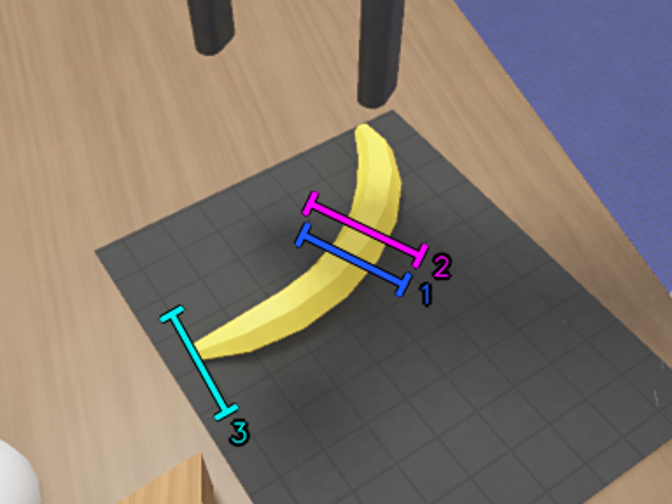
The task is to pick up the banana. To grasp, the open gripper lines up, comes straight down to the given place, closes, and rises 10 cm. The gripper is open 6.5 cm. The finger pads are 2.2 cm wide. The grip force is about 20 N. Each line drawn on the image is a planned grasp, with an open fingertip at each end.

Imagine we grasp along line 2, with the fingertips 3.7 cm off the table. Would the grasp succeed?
No
